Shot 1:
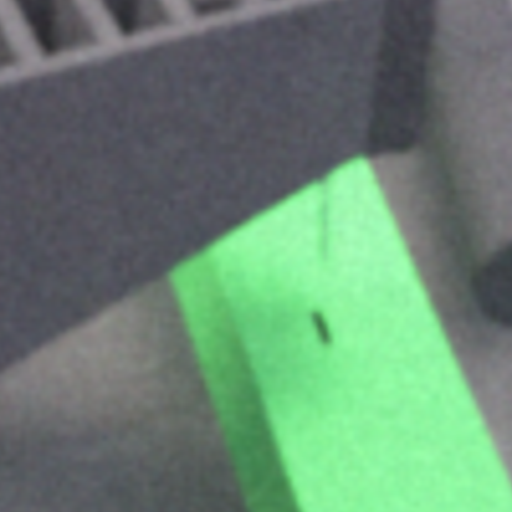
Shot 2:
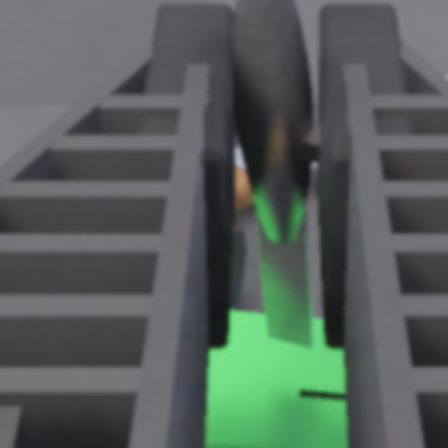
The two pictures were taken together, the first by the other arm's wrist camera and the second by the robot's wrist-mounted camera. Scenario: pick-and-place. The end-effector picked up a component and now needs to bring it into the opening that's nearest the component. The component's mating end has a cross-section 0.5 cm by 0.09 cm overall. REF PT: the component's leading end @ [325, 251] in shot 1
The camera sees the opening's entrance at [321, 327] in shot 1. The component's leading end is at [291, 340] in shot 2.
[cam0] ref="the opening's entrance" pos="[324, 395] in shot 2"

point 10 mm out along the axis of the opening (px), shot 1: [326, 243]
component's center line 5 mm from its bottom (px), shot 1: [325, 207]
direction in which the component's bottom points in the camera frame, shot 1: [0.01, 0.86, 0.51]
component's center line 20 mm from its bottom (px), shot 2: [279, 187]
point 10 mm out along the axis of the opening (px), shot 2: [325, 322]
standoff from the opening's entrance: 6 mm
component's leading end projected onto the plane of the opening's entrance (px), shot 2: [291, 384]
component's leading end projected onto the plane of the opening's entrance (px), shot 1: [323, 302]

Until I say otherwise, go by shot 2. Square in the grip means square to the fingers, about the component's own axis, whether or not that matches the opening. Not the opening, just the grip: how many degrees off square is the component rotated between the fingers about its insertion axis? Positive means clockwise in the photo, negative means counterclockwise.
22.1°

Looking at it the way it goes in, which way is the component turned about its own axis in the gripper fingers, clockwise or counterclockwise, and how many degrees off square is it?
22.1° clockwise

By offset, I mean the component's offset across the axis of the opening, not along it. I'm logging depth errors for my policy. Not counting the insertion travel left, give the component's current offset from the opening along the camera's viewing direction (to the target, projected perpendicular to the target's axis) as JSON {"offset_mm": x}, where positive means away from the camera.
{"offset_mm": 1}

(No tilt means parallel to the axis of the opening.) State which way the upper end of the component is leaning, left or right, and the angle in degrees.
Left, 2.9 degrees

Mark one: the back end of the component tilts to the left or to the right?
left

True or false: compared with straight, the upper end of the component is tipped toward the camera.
True

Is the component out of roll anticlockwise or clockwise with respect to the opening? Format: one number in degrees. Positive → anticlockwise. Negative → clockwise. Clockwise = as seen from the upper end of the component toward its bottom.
-14.3

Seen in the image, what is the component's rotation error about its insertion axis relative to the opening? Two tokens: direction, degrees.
clockwise 14.3

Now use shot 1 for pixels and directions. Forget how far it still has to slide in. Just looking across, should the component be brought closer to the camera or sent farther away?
closer
